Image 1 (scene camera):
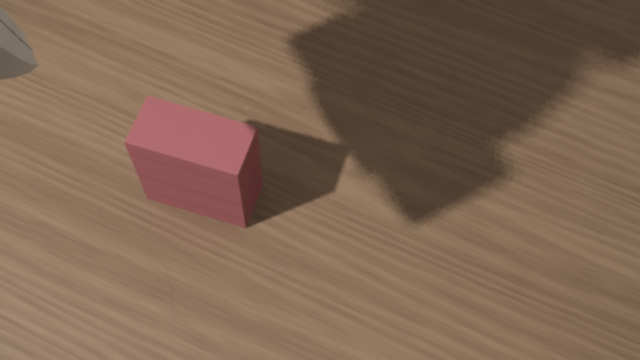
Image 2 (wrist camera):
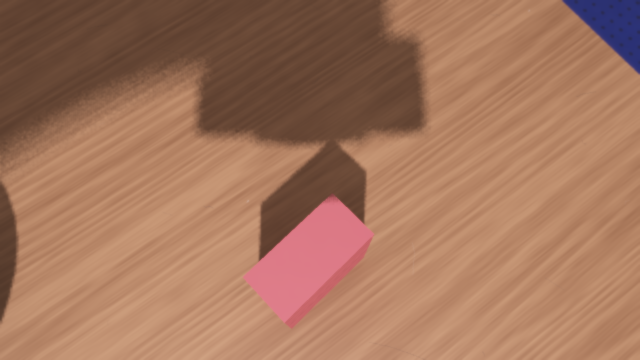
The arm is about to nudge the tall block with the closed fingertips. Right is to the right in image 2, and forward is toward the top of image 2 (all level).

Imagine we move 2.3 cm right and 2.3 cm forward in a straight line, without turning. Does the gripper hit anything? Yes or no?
No
